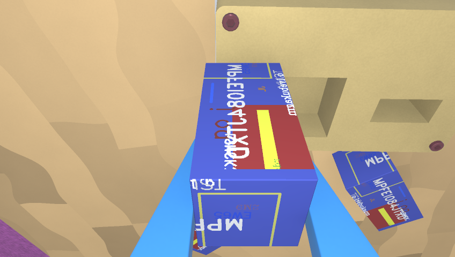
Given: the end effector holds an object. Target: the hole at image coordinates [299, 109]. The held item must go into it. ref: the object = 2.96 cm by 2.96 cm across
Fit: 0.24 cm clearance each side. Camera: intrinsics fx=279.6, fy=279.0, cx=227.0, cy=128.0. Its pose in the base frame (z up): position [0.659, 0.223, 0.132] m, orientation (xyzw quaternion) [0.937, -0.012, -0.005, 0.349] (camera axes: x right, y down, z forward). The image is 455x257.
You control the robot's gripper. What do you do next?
Swing the object's tail end 2 degrees farther from the camera, pivoting on its leading end. Move the object 24 mm right and 17 mm farther from the camera. Then push it straight in.

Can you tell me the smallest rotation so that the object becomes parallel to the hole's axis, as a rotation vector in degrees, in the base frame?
[2, 0, 0]

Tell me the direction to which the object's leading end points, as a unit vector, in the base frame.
[0.00, -0.04, -1.00]

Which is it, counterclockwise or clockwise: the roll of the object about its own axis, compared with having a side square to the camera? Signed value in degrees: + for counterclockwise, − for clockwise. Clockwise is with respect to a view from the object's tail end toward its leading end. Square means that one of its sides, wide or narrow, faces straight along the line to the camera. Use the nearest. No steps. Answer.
-5
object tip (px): [241, 94]
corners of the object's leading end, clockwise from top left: [205, 62], [279, 62], [272, 121], [208, 121]
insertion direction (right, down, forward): [0.00, -0.65, 0.76]
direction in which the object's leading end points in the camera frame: [0.00, -0.62, 0.78]
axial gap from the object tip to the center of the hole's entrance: 2 mm
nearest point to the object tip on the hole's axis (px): [300, 112]
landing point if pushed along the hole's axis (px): [241, 91]
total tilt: 2 degrees
